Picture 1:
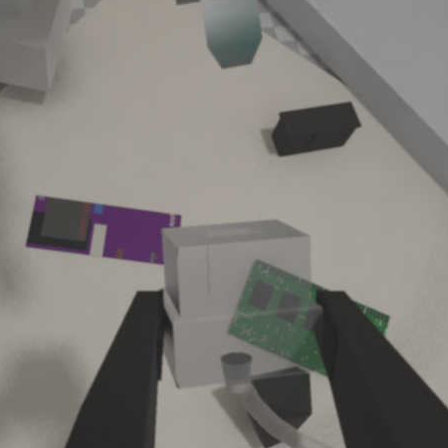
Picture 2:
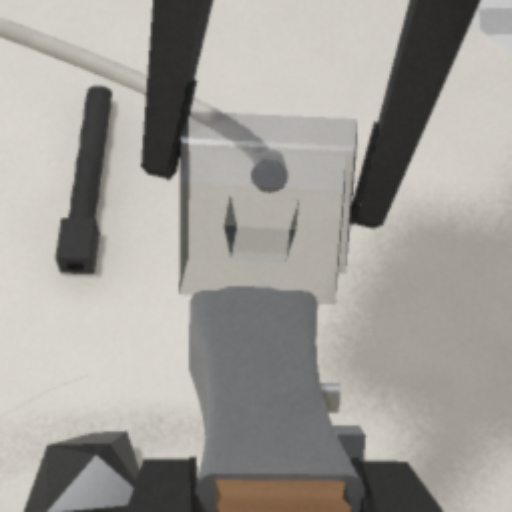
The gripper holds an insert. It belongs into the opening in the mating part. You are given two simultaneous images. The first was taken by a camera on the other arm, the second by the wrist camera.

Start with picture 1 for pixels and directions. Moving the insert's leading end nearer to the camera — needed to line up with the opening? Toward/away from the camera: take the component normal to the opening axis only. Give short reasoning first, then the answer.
Picture 1: tip at (234, 66), opening at (231, 232)
Picture 2: tip at (247, 295), opening at (259, 244)
Let g be the gap along the axis, d the offset away from picture 1's camera, and s the offset to the right in picture 1
s ≈ 1.7 mm
In picture 1 it looks 26.4 mm out along the axis: 0.98 g + 0.19 d = 26.4
In picture 2 it looks 6.2 mm out along the axis: 0.46 g + 0.88 d - 0.13 s = 6.2
Solving: g = 28.4 mm, d = -7.6 mm
Final answer: no
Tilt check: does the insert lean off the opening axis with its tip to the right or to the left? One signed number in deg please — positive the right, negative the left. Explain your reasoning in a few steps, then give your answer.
Tip at (234, 66)
10 mm back along its center line: (225, 1)
If it were straight, that would be at (232, 1)
The difference has a component of 6.8 px to the left
At about 6.43 px/mm, that's 6.8 / 6.43 = 1.1 mm
Its rear end leans asin(1.1 / 10) = 6° that way, so its tip points to the right
Final answer: 6
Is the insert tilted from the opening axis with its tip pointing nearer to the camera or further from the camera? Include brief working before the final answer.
If it were straight, the insert would be seen about 94° from end-on
It's seen about 88° from end-on
Its rear end leans 94 - 88 = 6° nearer to the camera, so its tip points further from the camera
Final answer: further
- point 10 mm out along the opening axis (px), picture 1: (229, 176)
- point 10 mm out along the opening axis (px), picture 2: (253, 278)
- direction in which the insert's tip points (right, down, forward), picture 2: [0.03, -0.44, 0.90]
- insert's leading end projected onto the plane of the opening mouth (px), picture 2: (262, 196)
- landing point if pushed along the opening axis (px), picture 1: (241, 240)
